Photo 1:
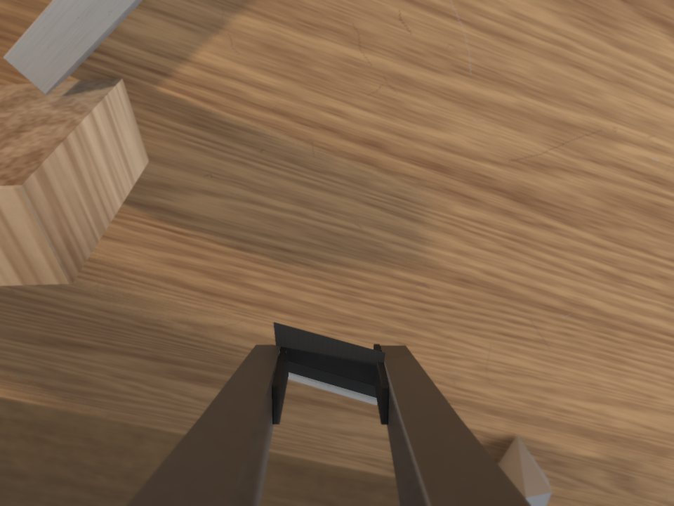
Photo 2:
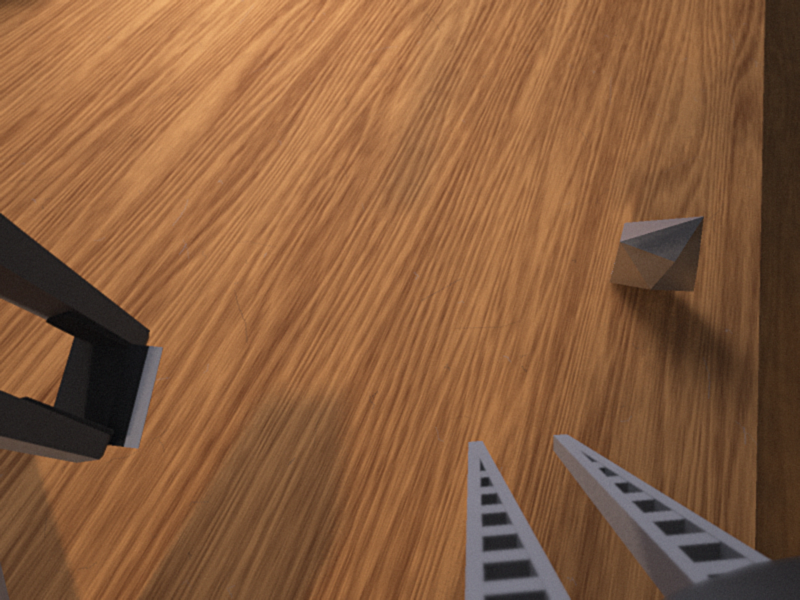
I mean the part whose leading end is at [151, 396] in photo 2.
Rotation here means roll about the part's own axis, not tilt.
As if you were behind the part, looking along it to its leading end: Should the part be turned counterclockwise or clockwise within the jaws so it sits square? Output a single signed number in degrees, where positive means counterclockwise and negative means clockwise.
17
